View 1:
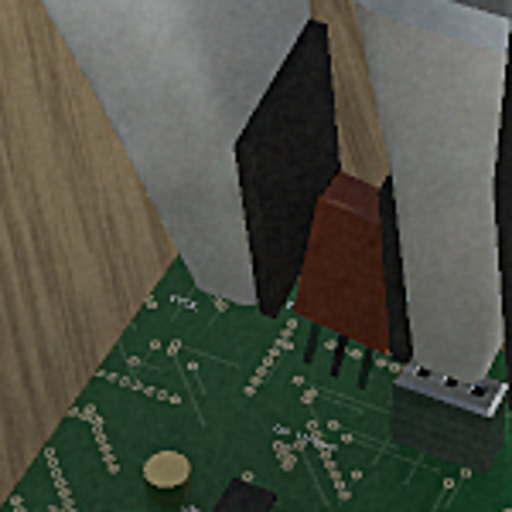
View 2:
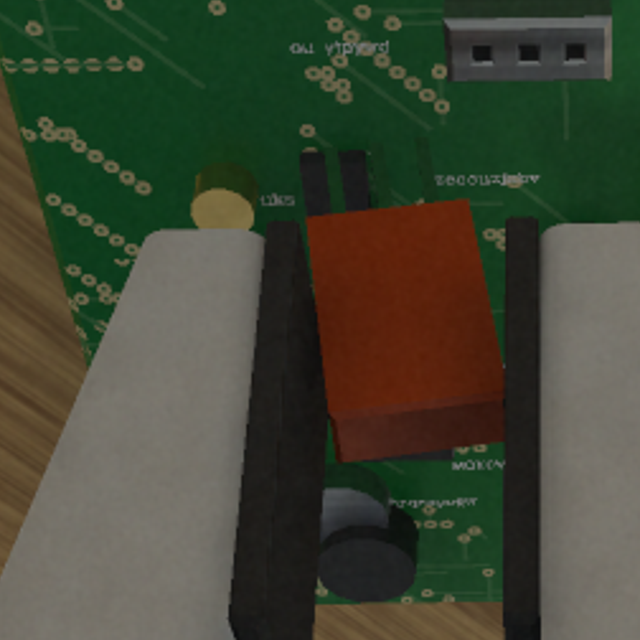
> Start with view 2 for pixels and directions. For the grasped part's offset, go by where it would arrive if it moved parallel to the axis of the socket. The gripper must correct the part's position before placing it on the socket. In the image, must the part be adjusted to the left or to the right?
To the right

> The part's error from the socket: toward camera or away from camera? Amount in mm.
Away from camera, 5.7 mm.

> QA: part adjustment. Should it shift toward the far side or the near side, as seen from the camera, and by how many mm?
Near side, 5.7 mm

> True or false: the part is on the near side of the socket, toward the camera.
False

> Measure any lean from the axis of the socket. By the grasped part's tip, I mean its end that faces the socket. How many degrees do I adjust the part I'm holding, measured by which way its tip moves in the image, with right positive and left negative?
8.9°

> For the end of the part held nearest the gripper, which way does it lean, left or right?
right

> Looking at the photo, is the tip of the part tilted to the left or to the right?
To the left.
